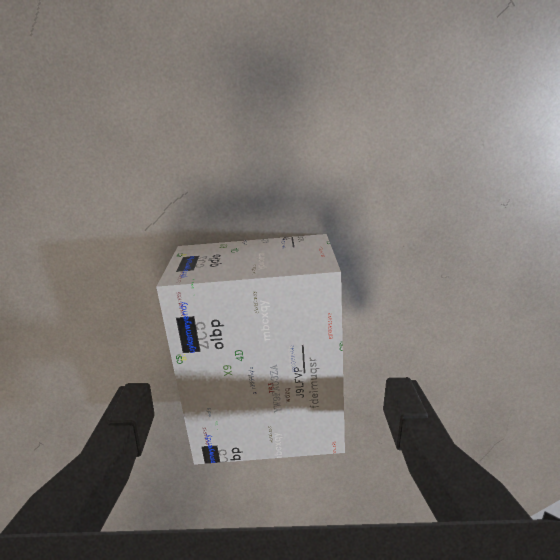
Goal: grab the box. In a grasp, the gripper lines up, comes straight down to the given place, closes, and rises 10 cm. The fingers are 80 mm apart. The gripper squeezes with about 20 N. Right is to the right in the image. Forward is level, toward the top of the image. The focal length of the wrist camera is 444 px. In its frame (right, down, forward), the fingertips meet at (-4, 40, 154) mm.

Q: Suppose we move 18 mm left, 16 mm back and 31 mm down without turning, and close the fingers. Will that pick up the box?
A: No

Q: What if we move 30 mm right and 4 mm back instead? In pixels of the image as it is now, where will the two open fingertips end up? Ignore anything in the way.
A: (240, 407) and (467, 402)

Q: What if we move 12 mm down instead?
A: (160, 378) and (376, 373)

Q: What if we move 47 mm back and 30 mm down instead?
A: (180, 438) and (358, 434)

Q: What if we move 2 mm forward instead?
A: (152, 394) and (384, 389)

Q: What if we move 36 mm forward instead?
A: (139, 306) and (395, 301)

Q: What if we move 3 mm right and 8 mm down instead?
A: (165, 383) and (385, 379)

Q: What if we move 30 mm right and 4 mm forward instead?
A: (238, 388) and (470, 383)
